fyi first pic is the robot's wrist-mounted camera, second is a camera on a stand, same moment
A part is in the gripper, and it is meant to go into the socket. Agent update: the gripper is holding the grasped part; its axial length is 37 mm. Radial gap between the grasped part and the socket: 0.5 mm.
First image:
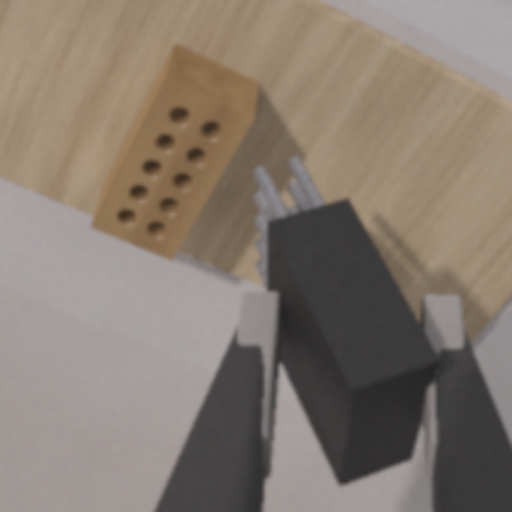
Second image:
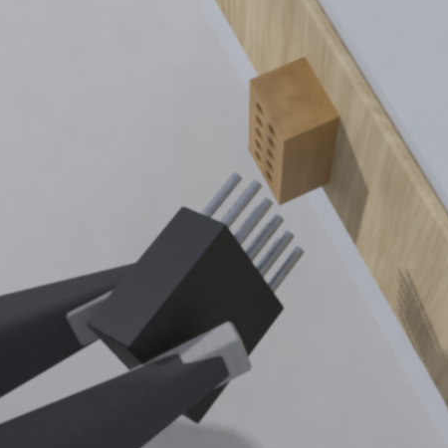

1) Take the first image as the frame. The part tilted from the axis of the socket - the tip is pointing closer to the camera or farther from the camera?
closer

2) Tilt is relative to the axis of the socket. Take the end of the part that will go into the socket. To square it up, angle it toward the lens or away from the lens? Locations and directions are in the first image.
Away from the lens

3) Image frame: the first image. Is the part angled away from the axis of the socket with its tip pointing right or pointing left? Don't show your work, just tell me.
left

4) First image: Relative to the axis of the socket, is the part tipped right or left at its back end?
right

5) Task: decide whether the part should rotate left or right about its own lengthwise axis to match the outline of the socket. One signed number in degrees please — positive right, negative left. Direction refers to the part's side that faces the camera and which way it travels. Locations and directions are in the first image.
29.1
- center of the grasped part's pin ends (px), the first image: (276, 214)
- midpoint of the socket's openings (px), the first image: (167, 175)
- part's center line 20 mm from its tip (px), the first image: (331, 322)
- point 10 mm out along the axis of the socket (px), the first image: (158, 215)
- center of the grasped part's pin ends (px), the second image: (269, 213)
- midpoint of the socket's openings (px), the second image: (265, 145)
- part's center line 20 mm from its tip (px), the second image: (204, 297)
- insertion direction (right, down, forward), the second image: [0.89, -0.40, 0.24]
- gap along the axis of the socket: 6.9 mm
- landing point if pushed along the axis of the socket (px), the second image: (303, 198)
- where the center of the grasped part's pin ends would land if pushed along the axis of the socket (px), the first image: (278, 187)
